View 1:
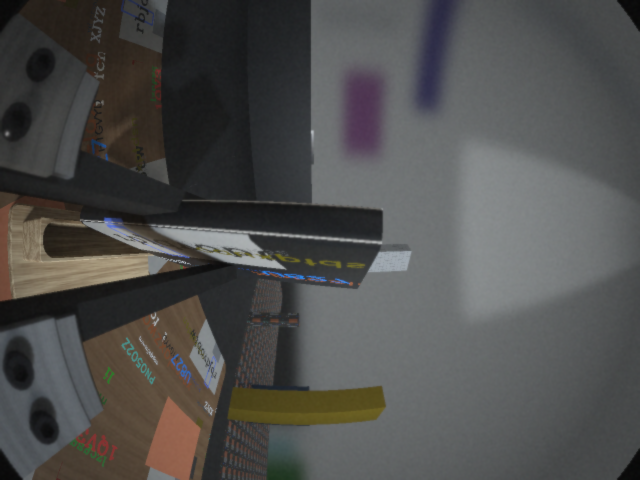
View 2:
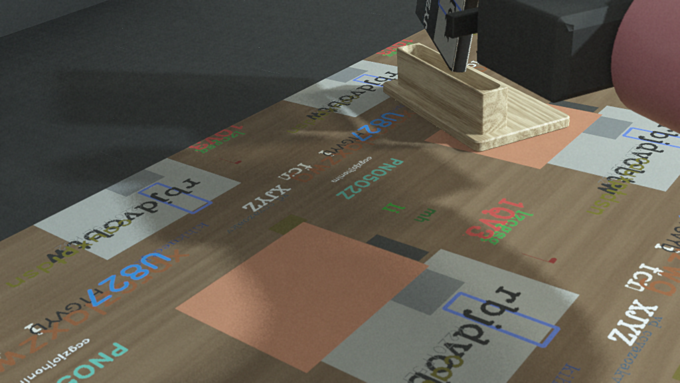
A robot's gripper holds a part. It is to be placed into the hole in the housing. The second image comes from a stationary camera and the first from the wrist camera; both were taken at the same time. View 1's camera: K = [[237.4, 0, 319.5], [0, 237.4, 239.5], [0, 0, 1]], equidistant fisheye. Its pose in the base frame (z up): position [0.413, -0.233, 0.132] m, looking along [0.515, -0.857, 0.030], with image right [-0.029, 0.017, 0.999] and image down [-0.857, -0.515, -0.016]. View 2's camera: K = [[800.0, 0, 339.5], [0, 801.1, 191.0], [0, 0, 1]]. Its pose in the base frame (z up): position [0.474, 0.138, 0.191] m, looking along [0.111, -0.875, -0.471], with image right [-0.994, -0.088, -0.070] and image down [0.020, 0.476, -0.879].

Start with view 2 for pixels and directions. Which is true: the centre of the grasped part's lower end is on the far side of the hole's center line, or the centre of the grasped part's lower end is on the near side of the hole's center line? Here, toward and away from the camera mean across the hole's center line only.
far side

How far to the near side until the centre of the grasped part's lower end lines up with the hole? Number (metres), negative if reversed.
0.0101

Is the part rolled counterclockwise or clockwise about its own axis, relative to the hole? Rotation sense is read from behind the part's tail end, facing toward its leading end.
clockwise

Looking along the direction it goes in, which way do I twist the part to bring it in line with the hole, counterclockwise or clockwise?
Twist it 16° counterclockwise.

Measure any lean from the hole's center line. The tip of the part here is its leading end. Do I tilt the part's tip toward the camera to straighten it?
Yes.

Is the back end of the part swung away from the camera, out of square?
No

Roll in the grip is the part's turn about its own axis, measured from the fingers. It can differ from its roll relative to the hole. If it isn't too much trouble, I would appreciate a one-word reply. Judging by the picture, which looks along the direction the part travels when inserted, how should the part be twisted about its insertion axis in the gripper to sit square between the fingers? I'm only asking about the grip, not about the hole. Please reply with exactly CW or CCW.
CCW

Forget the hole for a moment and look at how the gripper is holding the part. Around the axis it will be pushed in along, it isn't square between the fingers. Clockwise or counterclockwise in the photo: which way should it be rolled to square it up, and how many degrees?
counterclockwise, 17 degrees

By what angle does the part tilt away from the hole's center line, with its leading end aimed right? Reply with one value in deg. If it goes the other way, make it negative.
-9

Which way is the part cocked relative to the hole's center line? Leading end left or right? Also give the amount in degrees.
9 degrees left
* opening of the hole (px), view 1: (117, 241)
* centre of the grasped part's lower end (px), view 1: (146, 242)
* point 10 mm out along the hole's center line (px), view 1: (129, 240)
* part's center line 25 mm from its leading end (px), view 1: (179, 247)
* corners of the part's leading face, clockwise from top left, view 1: (86, 200), (192, 254), (189, 268), (78, 222)
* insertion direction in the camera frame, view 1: [-1.00, 0.02, -0.03]
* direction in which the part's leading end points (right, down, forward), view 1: [-0.99, -0.08, 0.13]
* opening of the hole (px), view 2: (447, 65)
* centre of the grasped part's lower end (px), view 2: (438, 39)
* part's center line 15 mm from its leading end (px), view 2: (442, 15)
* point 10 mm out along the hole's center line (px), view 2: (447, 49)
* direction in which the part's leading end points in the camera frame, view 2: [-0.08, 0.83, 0.55]
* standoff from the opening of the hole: 0.0128 m
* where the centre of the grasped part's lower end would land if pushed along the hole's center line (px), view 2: (439, 60)
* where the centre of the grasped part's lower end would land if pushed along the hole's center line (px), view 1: (130, 242)

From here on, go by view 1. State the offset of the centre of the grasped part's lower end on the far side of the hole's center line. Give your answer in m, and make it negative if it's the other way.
0.0113

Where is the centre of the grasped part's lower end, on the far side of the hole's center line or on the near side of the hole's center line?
far side
